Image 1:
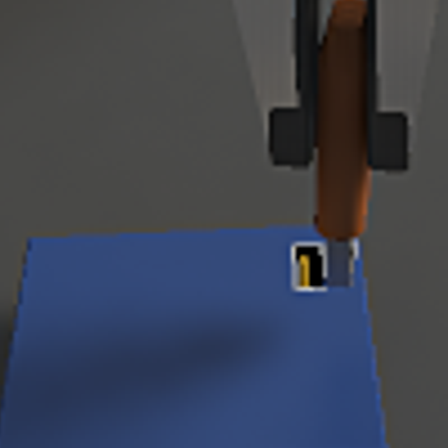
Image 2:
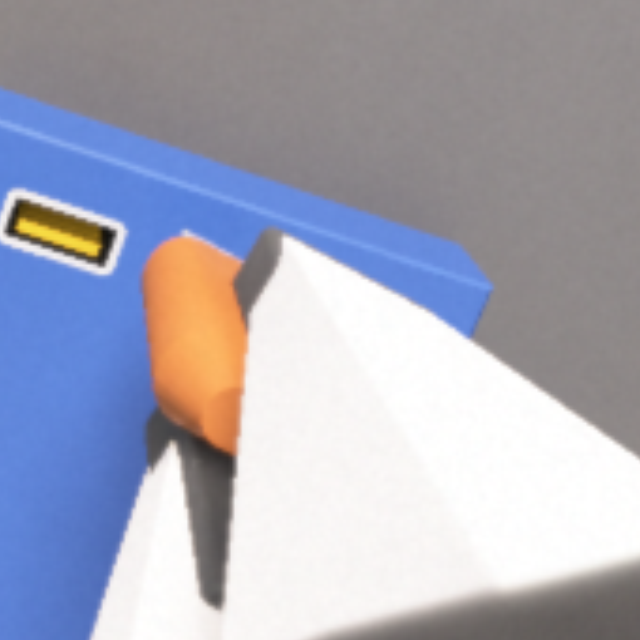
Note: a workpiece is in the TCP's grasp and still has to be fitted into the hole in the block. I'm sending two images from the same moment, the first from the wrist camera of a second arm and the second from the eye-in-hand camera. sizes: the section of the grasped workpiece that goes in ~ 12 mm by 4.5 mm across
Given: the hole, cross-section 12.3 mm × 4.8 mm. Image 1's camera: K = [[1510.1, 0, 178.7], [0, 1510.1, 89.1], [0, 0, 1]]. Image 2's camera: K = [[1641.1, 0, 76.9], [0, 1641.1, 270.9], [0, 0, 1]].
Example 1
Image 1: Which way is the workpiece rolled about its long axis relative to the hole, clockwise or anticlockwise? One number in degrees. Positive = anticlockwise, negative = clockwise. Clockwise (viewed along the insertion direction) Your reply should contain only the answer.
-10
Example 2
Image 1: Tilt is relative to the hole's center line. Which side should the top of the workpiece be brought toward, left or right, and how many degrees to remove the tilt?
Left, 2°
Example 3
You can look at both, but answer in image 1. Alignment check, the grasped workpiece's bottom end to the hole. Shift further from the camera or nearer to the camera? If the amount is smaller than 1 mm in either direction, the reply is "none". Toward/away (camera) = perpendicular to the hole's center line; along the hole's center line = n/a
further
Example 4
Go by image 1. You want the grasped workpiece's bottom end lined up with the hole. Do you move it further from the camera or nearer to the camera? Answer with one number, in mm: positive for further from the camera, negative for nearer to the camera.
16
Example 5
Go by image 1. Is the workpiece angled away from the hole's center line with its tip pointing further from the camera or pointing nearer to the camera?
nearer
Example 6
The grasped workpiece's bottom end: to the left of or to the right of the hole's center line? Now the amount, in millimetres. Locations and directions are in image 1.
right, 6 mm
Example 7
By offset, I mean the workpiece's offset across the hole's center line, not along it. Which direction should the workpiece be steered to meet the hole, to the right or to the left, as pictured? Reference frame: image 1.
It should be steered to the left.
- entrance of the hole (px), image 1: (309, 266)
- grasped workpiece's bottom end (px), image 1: (340, 266)
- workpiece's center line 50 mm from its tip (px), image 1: (348, 15)
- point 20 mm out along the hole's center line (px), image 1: (307, 180)
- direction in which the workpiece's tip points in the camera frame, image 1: [0.03, 0.86, 0.50]
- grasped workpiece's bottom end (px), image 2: (222, 272)
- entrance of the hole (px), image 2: (60, 232)
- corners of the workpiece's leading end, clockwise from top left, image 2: (183, 227), (281, 281), (260, 316), (162, 264)
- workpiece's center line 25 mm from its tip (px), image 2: (243, 341)
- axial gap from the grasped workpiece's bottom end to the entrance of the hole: 13 mm
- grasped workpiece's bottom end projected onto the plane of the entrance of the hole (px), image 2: (212, 239)
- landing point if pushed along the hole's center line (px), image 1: (341, 322)
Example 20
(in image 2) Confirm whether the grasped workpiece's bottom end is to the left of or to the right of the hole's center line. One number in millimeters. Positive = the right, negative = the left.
17
